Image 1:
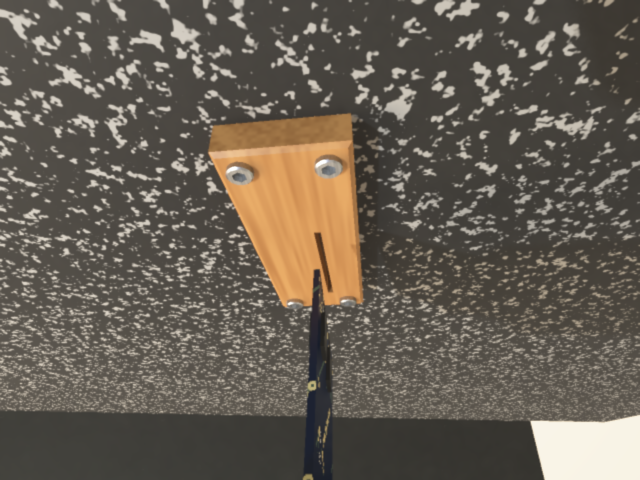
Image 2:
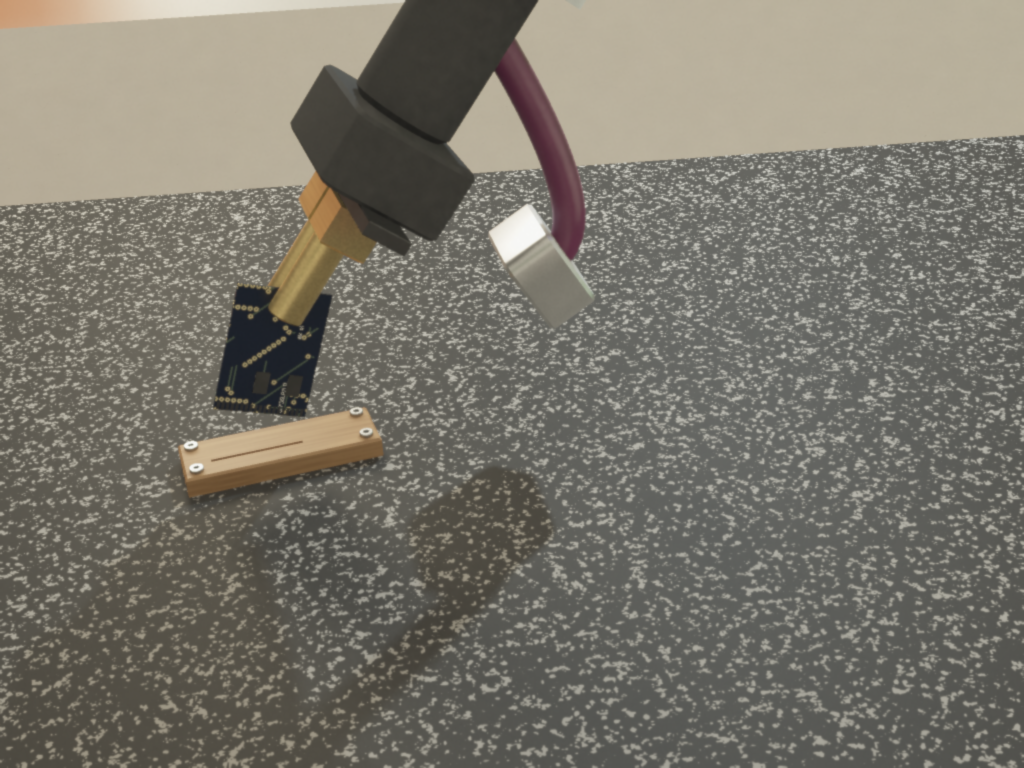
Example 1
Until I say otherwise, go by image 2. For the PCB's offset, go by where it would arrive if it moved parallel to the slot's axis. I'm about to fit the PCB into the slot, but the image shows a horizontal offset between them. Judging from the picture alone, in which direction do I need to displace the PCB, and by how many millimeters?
Left, 3.5 mm.

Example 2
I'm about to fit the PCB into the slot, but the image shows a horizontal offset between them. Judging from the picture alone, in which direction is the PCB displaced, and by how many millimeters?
Right, 3.5 mm.

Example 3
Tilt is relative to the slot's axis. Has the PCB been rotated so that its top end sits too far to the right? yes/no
yes
